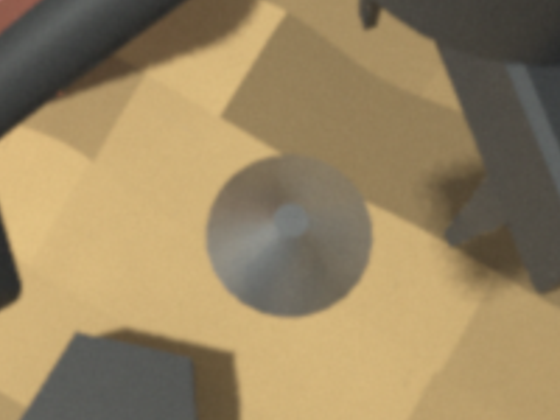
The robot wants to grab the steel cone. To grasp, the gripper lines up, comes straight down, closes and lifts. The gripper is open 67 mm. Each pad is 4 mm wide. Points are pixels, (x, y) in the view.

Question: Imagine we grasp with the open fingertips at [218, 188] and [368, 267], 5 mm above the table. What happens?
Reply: It slips out of the fingers as they lift.
